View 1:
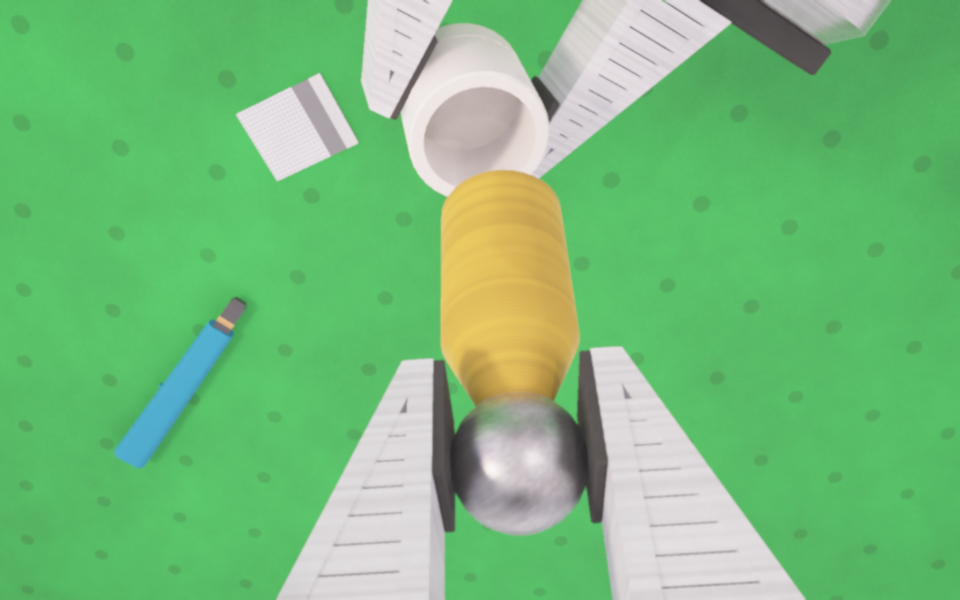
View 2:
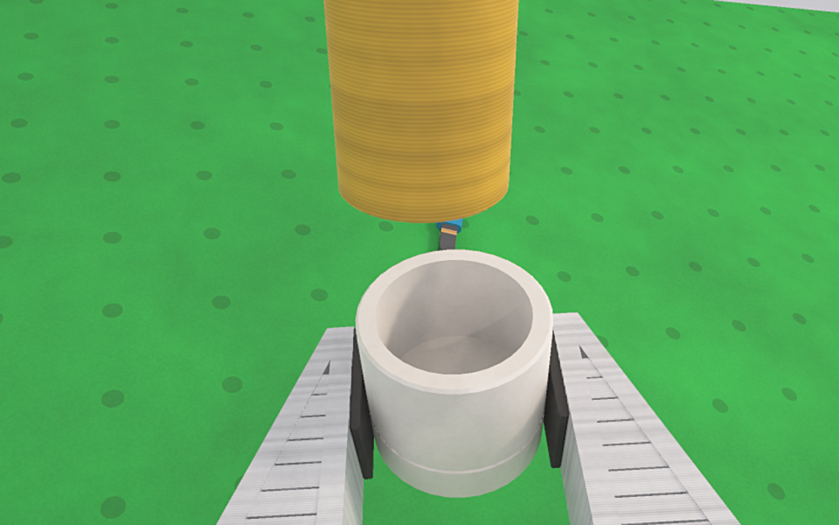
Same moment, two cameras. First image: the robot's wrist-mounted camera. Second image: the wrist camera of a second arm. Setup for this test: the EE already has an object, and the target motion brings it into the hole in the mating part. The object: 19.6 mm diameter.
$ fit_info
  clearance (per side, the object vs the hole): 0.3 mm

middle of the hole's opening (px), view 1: (480, 140)
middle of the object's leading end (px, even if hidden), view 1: (501, 215)
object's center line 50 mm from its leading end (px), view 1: (520, 484)
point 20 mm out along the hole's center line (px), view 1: (501, 199)
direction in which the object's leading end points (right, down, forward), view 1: [-0.04, -0.73, 0.68]
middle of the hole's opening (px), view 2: (453, 312)
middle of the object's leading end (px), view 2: (423, 186)
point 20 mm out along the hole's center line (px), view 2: (449, 185)
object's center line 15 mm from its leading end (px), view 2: (421, 55)
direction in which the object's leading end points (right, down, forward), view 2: [0.01, 0.86, 0.50]
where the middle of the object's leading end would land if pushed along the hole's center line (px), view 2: (430, 292)
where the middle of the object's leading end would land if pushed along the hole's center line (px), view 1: (482, 164)
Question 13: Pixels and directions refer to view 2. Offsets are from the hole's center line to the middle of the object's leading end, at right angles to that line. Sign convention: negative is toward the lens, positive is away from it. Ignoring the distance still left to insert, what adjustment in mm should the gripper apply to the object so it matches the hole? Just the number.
-3.8
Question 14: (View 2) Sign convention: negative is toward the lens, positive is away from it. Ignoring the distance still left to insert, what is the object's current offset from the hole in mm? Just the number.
3.8
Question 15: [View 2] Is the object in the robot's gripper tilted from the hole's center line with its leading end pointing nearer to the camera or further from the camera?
nearer
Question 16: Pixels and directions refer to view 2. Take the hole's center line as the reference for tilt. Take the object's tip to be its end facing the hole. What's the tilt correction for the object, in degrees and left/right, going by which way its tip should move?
2.5° right
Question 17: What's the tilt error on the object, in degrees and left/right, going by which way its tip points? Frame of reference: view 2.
2.5° left
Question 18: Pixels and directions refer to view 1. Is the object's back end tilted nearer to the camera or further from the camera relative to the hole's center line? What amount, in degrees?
further, 5.6°
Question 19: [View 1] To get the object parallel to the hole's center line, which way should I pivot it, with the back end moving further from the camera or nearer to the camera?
nearer
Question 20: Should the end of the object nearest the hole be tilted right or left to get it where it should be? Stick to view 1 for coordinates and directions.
left
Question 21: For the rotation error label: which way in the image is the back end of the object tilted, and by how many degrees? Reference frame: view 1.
Left, 10.3°
